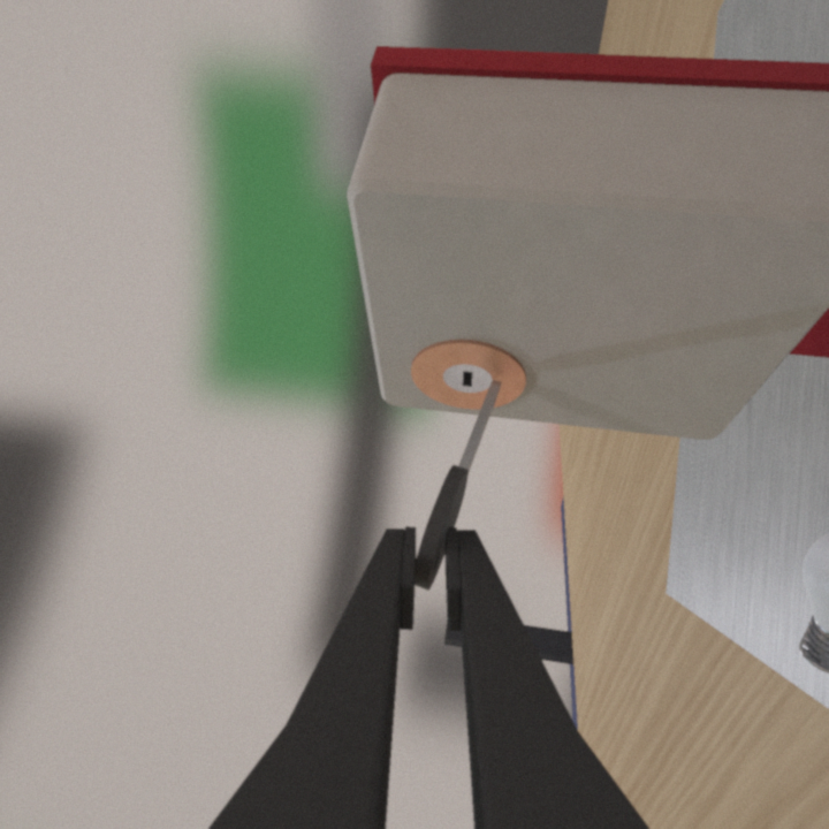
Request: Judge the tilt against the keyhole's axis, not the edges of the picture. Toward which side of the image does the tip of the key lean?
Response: Right
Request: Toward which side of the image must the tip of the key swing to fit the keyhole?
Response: Left
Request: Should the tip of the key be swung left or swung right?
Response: It should be swung left.
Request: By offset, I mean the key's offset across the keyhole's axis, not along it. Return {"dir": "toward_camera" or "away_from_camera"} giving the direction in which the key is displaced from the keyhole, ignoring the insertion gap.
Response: {"dir": "toward_camera"}
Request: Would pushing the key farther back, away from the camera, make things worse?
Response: No
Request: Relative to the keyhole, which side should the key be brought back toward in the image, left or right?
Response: Left
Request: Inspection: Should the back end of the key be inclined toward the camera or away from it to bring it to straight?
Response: The back end should be inclined 4° away from the camera.
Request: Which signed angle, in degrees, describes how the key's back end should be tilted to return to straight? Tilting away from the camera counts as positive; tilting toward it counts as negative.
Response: +4°
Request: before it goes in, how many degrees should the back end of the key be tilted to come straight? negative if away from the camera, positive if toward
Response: -4°
